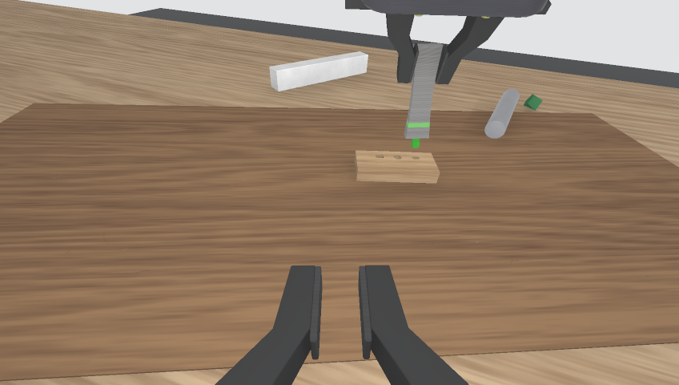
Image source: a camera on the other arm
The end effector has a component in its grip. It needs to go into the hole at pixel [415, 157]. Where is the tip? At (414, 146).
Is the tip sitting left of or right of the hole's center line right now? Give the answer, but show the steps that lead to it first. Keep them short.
Tip at (414, 146), hole at (415, 157)
Gap along the axis ≈ 12.6 mm
Pushed straight in, it lands at (411, 160)
Its miss has a component of 3.5 px left
Scale that way ≈ 1.25 px/mm
Offset = 3.5 / 1.25 = 2.8 mm
Answer: left
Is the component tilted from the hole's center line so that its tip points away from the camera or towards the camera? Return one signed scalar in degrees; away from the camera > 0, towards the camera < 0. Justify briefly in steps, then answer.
If it were straight, the component would be seen about 60° from end-on
It's seen about 64° from end-on
Its tail end leans 64 - 60 = 4° away from the camera, so its tip points towards the camera
Answer: -4
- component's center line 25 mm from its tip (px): (418, 116)
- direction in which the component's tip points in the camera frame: [0.03, 0.82, 0.57]
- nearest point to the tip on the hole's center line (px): (419, 144)
